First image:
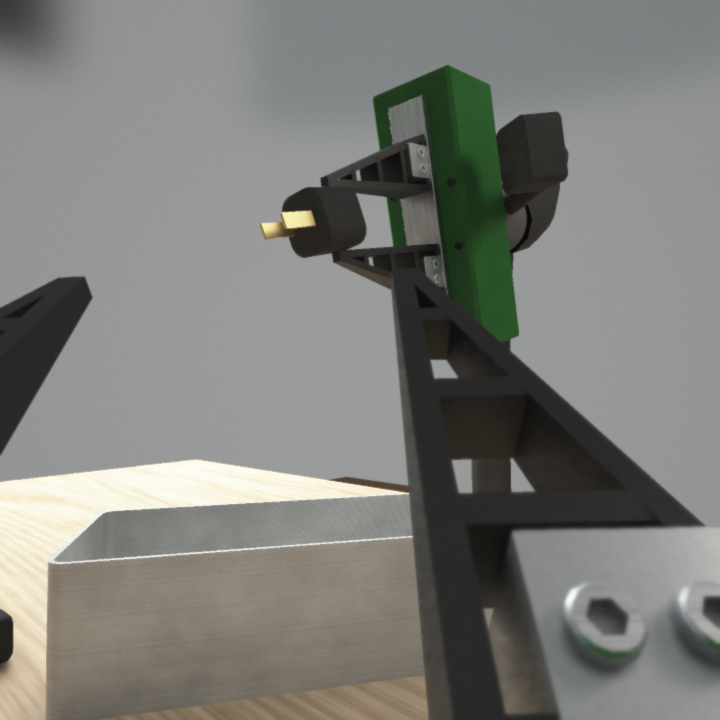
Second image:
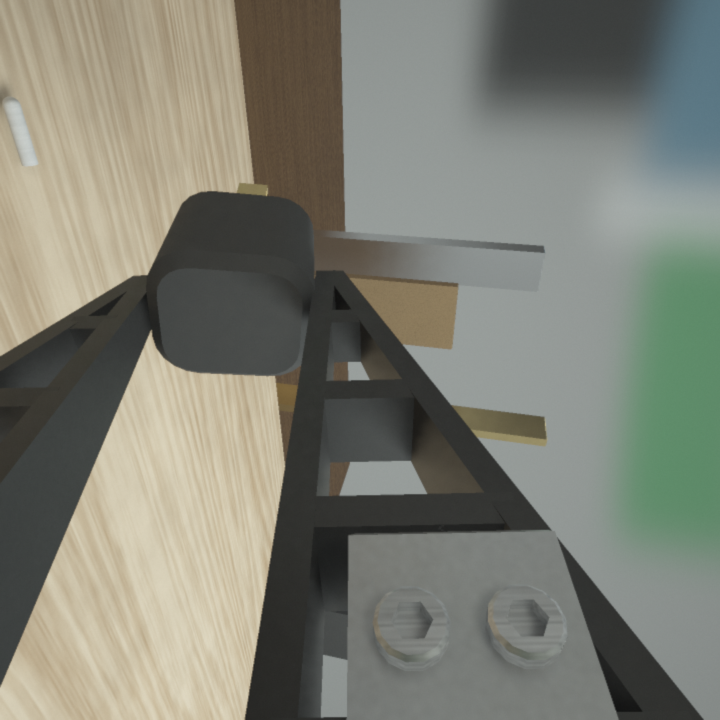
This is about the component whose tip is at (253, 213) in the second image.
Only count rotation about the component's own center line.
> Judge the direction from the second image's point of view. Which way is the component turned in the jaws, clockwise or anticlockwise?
Clockwise
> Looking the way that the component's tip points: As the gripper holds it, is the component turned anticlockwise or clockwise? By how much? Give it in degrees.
Clockwise, 8 degrees
